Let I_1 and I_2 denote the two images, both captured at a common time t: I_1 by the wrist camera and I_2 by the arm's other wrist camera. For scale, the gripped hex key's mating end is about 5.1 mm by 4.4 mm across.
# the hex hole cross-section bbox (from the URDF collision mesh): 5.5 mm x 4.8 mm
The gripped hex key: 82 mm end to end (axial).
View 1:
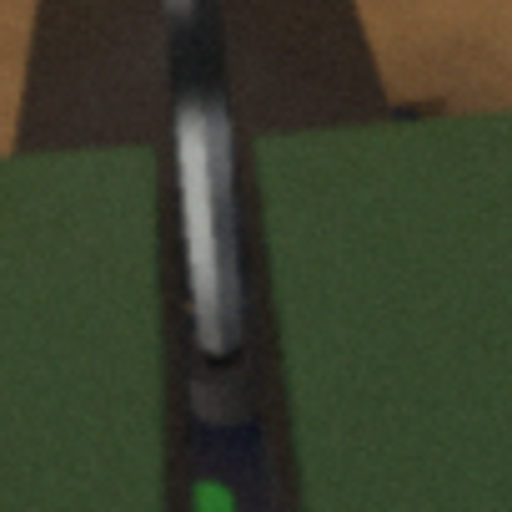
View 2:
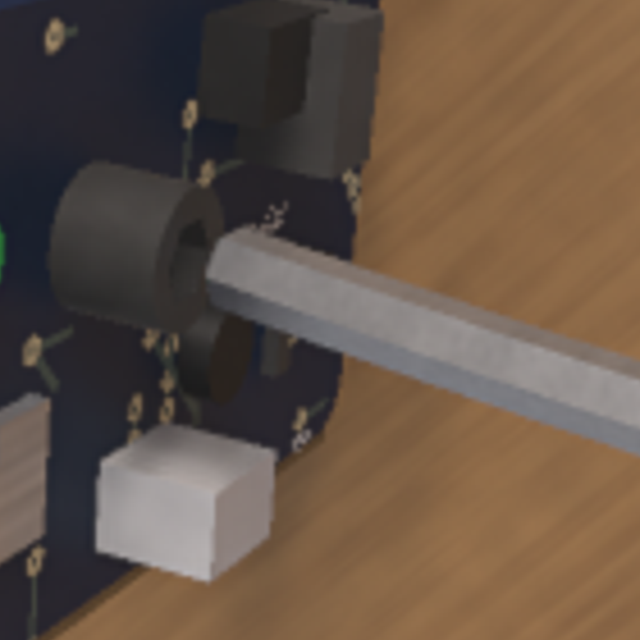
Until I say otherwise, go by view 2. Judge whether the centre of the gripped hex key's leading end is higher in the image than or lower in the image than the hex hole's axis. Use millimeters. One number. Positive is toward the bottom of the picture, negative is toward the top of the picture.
0

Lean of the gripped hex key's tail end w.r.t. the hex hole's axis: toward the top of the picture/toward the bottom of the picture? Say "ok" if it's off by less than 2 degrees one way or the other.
down

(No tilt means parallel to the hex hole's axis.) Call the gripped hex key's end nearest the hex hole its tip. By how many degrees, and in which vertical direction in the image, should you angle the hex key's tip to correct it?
6° down

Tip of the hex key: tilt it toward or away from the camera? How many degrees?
Toward, 3°

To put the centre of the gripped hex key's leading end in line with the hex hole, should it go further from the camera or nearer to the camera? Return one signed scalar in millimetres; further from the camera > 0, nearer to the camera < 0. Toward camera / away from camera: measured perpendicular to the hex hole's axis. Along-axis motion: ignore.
-1

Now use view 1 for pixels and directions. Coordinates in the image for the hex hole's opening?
(222, 352)

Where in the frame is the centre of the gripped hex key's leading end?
(220, 336)

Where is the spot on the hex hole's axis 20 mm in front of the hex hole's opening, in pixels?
(197, 227)

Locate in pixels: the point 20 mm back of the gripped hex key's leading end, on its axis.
(210, 219)

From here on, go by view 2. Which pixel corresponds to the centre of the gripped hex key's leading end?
(223, 264)

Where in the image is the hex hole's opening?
(189, 260)

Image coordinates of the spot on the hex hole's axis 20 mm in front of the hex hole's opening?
(498, 331)

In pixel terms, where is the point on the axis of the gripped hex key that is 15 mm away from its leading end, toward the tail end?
(443, 341)

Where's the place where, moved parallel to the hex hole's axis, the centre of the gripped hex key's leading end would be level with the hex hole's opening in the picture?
(194, 257)

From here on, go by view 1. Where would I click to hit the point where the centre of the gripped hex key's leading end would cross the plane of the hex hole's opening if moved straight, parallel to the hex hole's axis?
(222, 348)

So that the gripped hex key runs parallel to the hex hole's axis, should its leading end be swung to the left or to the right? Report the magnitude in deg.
4 degrees right
